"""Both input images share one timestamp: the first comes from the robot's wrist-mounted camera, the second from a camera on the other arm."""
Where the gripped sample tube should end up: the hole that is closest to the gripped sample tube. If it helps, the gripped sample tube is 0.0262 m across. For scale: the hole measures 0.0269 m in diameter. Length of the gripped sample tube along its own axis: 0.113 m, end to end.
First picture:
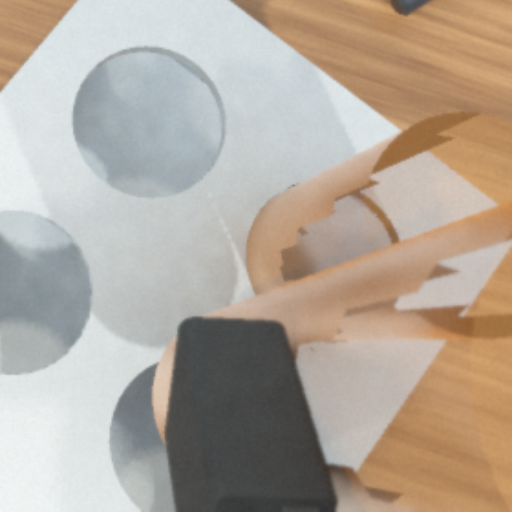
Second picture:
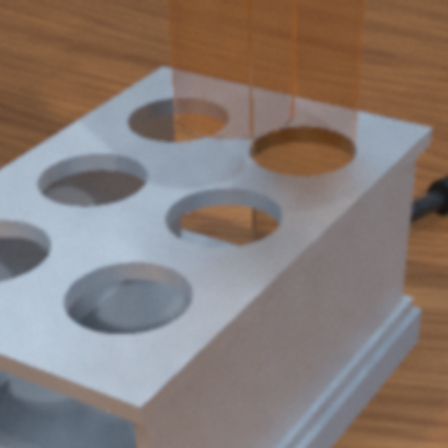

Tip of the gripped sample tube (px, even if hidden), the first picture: (240, 400)
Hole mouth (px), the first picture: (192, 442)
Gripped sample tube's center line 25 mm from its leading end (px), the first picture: (284, 400)
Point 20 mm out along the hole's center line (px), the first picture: (215, 453)
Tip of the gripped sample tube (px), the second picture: (234, 118)
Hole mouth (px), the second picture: (223, 216)
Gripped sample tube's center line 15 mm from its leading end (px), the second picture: (233, 46)
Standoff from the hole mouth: 19.3 mm
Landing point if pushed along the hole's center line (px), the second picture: (237, 199)
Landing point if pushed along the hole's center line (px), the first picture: (215, 395)
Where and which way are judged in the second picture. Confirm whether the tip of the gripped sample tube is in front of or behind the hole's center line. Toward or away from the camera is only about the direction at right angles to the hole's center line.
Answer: Behind
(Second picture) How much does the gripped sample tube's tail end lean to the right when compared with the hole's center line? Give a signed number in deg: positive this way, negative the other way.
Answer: 0.6
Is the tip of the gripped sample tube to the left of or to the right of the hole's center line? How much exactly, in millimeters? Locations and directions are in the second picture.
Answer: 3.2 mm right
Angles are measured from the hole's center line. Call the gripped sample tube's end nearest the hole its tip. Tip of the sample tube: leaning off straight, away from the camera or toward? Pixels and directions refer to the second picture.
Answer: Toward
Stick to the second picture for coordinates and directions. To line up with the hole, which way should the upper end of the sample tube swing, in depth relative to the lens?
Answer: Toward the lens
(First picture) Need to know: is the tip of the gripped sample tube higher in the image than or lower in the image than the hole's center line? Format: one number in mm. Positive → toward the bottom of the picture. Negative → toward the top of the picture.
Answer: -7.2
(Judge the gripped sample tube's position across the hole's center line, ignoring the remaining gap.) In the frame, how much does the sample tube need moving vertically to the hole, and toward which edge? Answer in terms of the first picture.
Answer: 7.2 mm, toward the bottom edge
